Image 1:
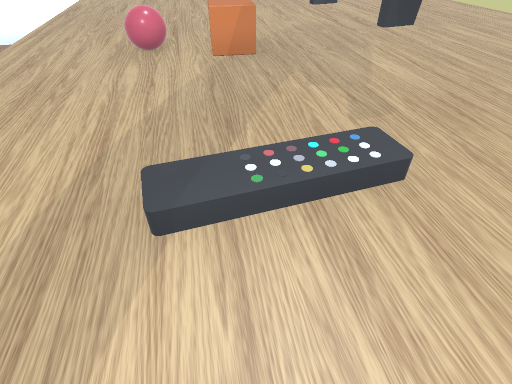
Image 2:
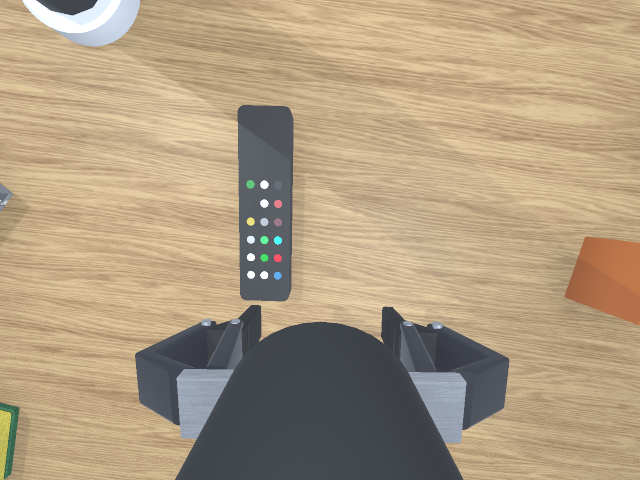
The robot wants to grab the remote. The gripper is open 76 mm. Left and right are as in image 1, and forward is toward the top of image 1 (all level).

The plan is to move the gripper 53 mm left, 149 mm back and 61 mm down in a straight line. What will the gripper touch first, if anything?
Nothing
